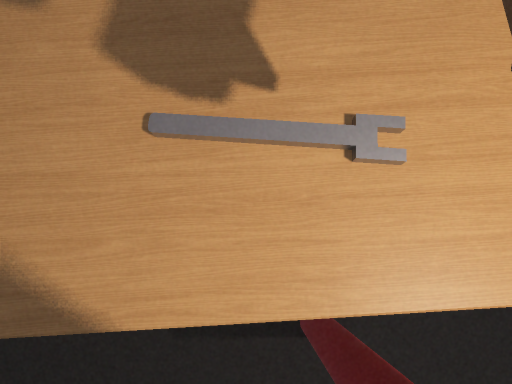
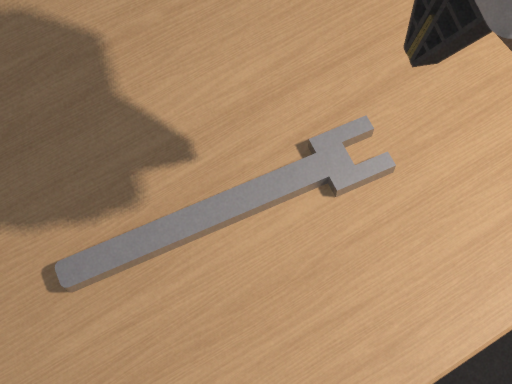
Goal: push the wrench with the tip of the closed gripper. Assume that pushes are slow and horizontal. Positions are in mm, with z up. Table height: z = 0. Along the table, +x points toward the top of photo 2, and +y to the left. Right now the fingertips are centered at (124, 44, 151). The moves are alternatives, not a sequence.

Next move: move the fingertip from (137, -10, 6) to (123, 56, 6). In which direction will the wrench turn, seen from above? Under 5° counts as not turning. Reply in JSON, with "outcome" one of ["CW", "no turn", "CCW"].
{"outcome": "no turn"}

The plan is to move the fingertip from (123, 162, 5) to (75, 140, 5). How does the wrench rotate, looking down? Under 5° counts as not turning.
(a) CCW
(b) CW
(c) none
a

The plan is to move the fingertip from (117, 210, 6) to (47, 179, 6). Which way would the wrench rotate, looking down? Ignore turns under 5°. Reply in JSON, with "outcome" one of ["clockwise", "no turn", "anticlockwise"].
{"outcome": "anticlockwise"}

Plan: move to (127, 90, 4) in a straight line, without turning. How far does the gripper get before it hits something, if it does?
About 145 mm

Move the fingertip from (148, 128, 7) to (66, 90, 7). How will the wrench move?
It slides, and turns clockwise by about 30° (seen from above).

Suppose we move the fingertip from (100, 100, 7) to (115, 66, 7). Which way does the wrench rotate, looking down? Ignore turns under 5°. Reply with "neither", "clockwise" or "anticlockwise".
neither

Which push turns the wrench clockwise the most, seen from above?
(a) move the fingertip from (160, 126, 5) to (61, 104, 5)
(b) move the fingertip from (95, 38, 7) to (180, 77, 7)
(a)
